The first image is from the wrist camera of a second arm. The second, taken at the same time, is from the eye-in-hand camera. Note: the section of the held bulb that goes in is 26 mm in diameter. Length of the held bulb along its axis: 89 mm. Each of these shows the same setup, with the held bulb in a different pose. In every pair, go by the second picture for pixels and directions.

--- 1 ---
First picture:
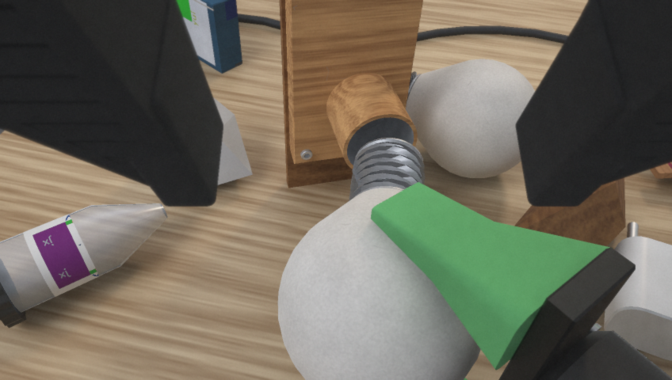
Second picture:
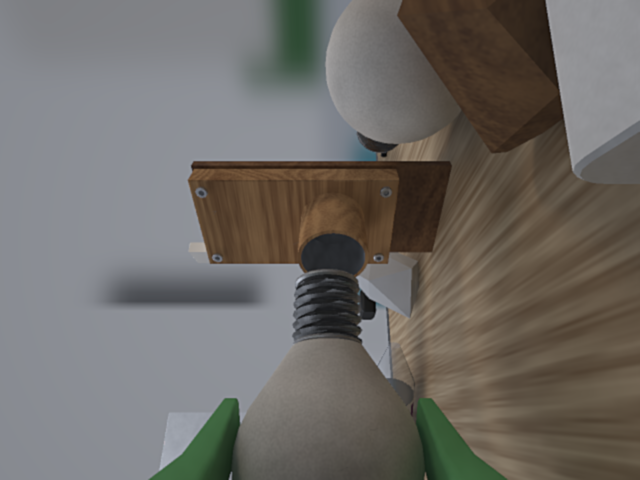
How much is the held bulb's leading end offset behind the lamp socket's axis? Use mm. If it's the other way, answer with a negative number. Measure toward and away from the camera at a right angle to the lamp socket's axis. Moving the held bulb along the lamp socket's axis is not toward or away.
1
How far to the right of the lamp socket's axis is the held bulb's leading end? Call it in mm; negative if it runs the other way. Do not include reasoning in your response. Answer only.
-3
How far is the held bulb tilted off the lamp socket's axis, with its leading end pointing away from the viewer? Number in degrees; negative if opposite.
-20
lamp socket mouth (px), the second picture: [333, 258]
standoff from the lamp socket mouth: 13 mm

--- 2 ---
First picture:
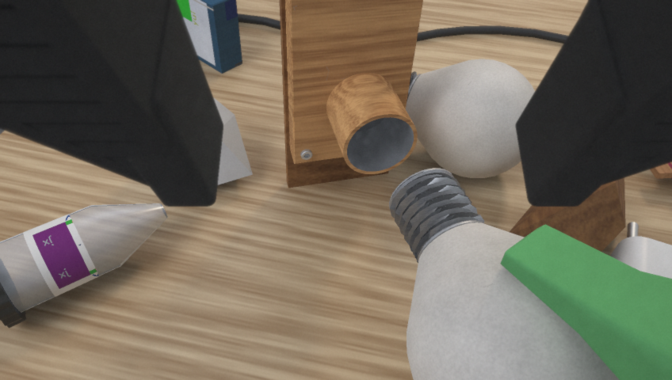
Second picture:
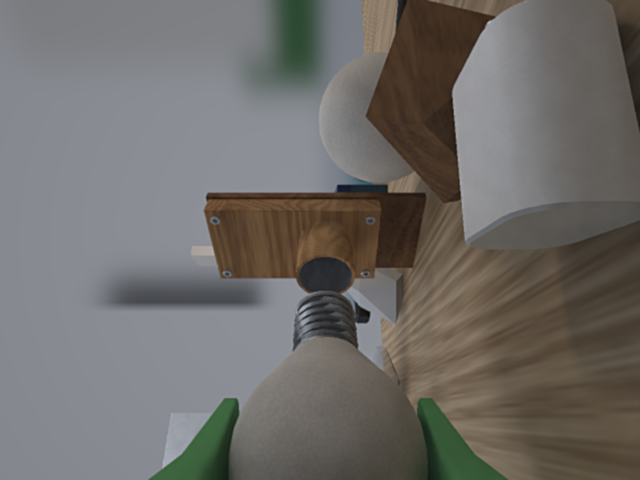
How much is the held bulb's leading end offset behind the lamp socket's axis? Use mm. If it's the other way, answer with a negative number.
-6
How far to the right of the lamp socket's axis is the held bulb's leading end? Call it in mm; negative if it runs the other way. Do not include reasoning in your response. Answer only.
0
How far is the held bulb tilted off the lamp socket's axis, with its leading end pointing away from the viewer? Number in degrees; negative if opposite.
5
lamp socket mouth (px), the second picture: [325, 276]
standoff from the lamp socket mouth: 28 mm
